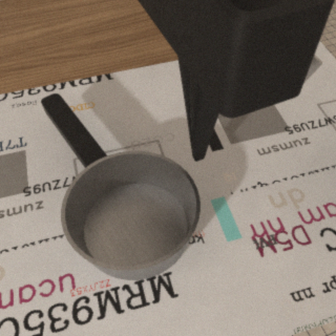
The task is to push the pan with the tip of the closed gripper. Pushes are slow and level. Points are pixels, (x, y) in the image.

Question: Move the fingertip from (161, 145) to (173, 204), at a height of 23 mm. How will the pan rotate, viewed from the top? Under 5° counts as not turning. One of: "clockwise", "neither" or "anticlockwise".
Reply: clockwise
